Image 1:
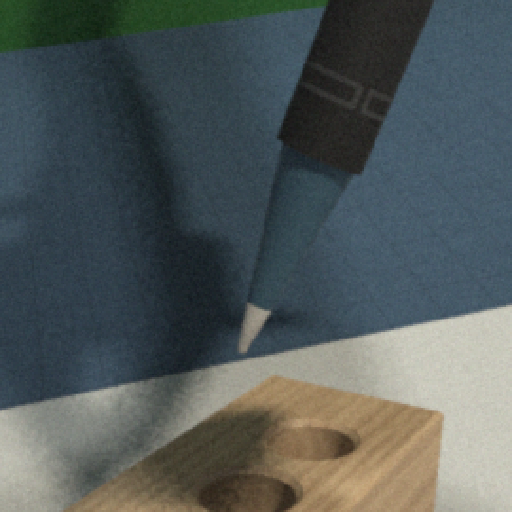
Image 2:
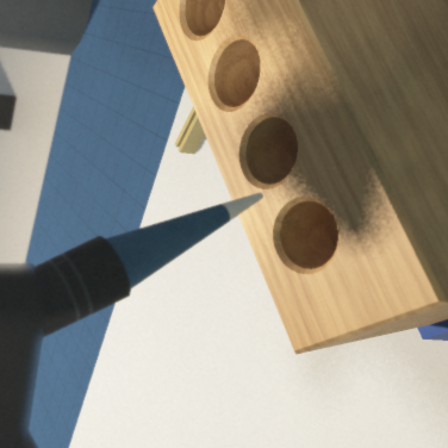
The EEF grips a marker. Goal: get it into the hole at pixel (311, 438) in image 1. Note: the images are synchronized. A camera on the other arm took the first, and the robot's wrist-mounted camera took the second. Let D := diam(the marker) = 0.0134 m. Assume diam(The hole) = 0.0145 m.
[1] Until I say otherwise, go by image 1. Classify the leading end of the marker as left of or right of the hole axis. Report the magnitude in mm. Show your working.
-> Leading end at [241, 351], hole at [311, 438]
Gap along the axis ≈ 15.6 mm
Pushed straight in, it lands at [241, 440]
Its miss has a component of 70.0 px left
Scale that way ≈ 6.08 px/mm
Offset = 70.0 / 6.08 = 11.5 mm
Answer: left, 11.5 mm
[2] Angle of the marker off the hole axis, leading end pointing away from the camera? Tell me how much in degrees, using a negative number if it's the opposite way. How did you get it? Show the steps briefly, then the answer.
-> If it were straight, the marker would be seen about 70° from end-on
It's seen about 72° from end-on
Its back end leans 72 - 70 = 2° away from the camera, so its leading end points towards the camera
Answer: -2
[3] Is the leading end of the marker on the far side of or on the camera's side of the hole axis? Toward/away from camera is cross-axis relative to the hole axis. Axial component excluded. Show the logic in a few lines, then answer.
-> Image 1: leading end at [241, 351], hole at [311, 438]
Image 2: leading end at [261, 195], hole at [303, 235]
Let g be the gap along the axis, d the offset away from image 1's camera, and s the offset to the right in image 1
s ≈ -11.5 mm
In image 1 it looks 13.3 mm out along the axis: 0.91 g + 0.42 d + 0.02 s = 13.3
In image 2 it looks 5.9 mm out along the axis: 0.7 g - 0.51 d + 0.49 s = 5.9
Solving: g = 15.5 mm, d = -1.4 mm
Answer: camera's side
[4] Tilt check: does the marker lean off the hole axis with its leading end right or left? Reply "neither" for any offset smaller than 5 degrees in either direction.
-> left
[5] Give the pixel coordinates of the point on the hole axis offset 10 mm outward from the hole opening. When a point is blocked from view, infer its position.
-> [313, 382]
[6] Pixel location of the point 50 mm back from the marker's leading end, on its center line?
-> [370, 29]
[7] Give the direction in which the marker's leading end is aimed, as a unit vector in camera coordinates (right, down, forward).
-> [-0.39, 0.85, 0.36]
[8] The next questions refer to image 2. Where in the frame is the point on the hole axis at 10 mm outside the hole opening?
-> [264, 242]
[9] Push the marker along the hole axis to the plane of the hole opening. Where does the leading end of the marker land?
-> [326, 185]
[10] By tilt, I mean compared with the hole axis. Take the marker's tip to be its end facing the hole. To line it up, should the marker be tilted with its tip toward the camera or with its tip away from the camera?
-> Tilt it 13° with its tip away from the camera.
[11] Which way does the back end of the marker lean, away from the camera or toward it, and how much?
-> Away from the camera, 13 degrees.
